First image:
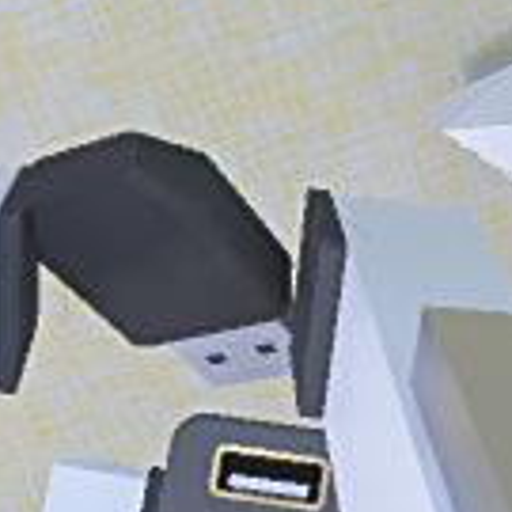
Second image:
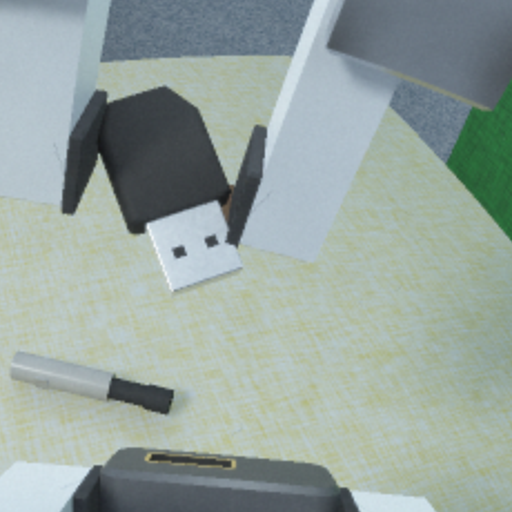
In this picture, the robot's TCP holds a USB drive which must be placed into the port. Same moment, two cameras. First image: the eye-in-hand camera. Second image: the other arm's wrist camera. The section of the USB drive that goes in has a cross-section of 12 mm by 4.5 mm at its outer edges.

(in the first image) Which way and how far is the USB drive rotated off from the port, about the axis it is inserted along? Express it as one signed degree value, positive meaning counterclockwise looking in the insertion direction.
+9°

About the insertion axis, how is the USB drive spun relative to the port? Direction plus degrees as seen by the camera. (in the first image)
CCW 9°

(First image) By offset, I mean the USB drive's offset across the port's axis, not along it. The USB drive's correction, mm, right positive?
-0.8 mm

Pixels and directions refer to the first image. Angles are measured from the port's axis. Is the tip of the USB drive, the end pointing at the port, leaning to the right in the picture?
Yes

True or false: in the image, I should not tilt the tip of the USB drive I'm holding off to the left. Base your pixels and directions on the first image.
False

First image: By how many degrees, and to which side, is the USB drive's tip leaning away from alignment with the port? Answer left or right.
24 degrees, right

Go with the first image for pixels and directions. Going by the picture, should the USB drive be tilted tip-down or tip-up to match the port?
tip-up

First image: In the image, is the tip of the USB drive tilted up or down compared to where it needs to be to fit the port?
down

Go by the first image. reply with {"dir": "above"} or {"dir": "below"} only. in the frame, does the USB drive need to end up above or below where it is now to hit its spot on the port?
{"dir": "below"}

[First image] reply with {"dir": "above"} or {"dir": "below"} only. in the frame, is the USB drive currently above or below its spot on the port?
{"dir": "above"}

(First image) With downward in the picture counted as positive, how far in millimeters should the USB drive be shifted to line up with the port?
+5.9 mm
